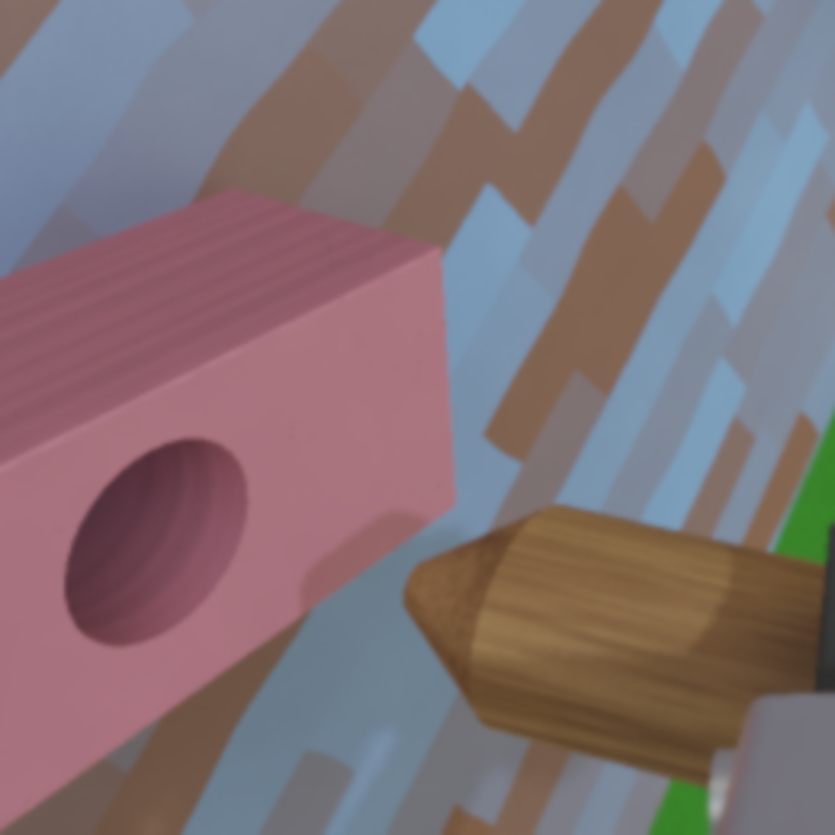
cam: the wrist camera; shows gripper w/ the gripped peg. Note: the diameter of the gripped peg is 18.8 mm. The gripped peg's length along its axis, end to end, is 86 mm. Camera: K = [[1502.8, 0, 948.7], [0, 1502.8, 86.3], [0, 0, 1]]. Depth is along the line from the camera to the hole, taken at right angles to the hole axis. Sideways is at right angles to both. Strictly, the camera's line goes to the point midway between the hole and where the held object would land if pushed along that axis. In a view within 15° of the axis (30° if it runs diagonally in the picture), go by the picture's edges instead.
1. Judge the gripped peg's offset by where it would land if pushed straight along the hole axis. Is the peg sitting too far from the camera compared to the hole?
Yes

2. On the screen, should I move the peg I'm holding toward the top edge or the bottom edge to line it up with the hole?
bottom

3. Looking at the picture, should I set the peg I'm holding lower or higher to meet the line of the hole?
lower

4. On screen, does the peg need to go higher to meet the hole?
No

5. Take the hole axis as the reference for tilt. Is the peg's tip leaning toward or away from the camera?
It's leaning toward the camera.

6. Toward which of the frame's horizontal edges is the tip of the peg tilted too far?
Toward the bottom edge

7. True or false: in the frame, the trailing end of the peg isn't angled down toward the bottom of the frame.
True

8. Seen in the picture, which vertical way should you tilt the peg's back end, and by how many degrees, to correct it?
Down, 6°
